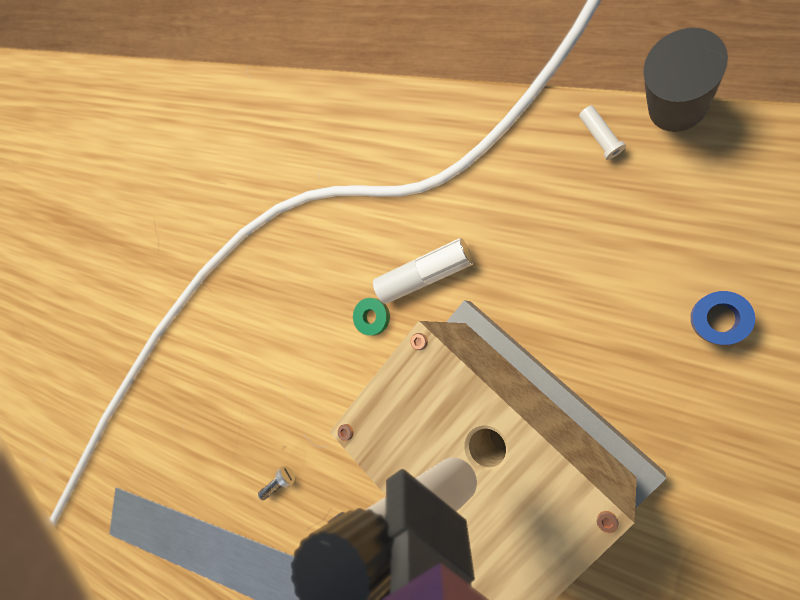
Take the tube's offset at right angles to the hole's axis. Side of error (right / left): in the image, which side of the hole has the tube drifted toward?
Right
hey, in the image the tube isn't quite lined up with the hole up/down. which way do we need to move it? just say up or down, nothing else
up
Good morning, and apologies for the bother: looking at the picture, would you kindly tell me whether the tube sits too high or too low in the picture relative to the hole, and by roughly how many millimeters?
Too low, by 1 mm
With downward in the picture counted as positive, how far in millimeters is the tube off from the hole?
+1 mm
